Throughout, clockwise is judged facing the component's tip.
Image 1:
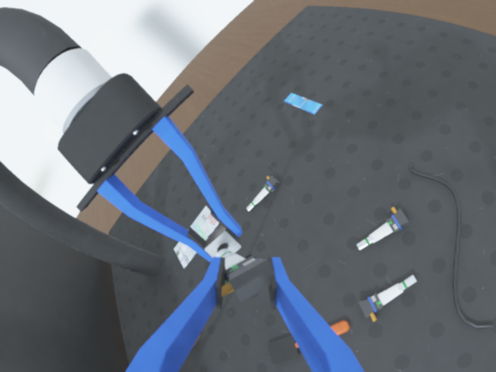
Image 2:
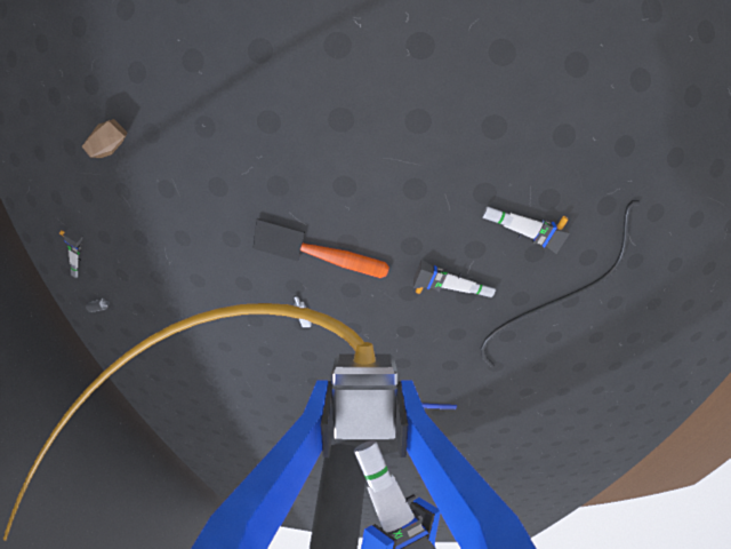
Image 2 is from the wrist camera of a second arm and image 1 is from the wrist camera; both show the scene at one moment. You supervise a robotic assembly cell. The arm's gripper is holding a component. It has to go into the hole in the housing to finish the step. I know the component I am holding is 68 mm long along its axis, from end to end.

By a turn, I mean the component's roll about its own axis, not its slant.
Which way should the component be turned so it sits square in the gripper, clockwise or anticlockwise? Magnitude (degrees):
26° anticlockwise
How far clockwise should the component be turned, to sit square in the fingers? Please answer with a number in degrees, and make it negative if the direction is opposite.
-26
